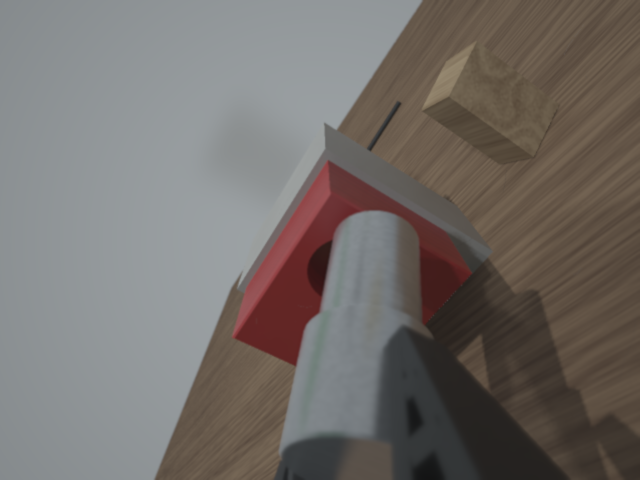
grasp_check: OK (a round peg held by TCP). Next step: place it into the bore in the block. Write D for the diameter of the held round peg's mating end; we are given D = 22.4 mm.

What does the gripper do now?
Tilt the round peg's tail end 12 deg to the right and 14 deg nearer to the camera, pivoting on its leading end. Shift the round peg 9.9 mm to the left and 11.3 mm further from the camera. Then push it straight in.
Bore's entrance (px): [345, 271]
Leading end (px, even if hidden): [375, 239]
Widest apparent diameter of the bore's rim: 78 px
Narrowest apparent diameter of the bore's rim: 66 px
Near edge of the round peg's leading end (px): [370, 212]
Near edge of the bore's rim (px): [338, 238]
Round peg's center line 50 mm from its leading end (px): [361, 427]
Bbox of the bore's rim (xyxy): [307, 237, 384, 303]
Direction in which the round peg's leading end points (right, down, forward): [0.15, -0.67, 0.72]
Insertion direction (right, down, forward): [0.00, -0.46, 0.89]
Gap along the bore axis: 4.4 mm
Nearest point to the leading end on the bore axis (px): [346, 280]
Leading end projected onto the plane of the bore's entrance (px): [373, 231]
